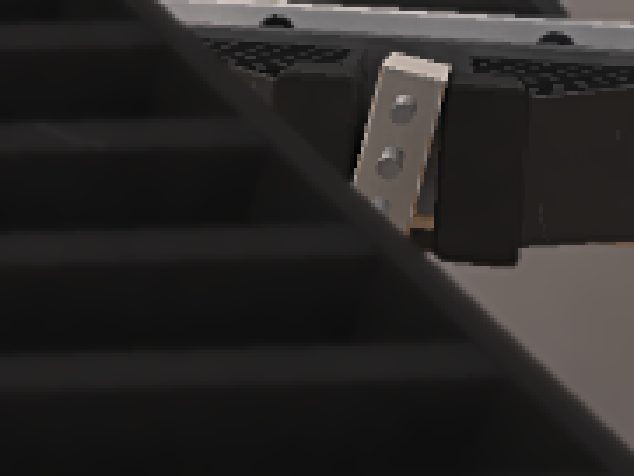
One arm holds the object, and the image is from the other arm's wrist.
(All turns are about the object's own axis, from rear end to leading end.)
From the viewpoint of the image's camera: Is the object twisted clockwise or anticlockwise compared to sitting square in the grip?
clockwise
